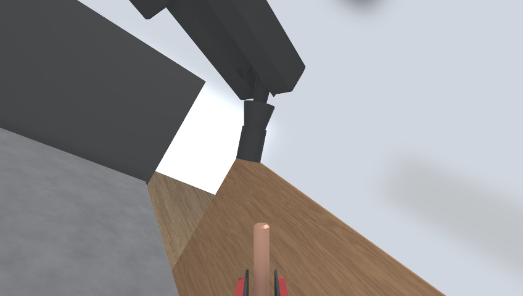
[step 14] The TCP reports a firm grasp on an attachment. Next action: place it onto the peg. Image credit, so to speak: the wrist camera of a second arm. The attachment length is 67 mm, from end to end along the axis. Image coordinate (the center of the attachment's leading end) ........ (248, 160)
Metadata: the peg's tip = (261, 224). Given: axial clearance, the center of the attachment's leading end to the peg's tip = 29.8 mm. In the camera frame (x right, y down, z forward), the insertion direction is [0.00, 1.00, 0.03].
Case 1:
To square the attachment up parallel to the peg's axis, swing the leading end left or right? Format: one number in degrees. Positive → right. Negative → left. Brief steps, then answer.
Leading end at (248, 160)
30 mm back along its center line: (259, 105)
If it were straight, that would be at (248, 103)
The difference has a component of 11.1 px right
At about 1.88 px/mm, that's 11.1 / 1.88 = 5.9 mm
Its rear end leans asin(5.9 / 30) = 11° that way, so its leading end points left
Final answer: 11

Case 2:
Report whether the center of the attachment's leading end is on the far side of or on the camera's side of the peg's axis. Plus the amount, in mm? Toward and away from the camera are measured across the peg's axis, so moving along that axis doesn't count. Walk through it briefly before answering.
Leading end at (248, 160), peg at (261, 224)
Gap along the axis ≈ 29.8 mm
Pushed straight on, it lands at (248, 215)
Its miss has a component of 8.3 px away from the camera
Scale that way ≈ 0.54 px/mm
Offset = 8.3 / 0.54 = 15.4 mm
Final answer: 15.4 mm to the far side
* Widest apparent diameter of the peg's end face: 11 px
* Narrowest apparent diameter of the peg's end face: 3 px
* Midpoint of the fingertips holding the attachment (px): (273, 86)
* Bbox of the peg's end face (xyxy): [256, 222, 266, 225]
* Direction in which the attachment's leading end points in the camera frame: [-0.20, 0.98, -0.01]
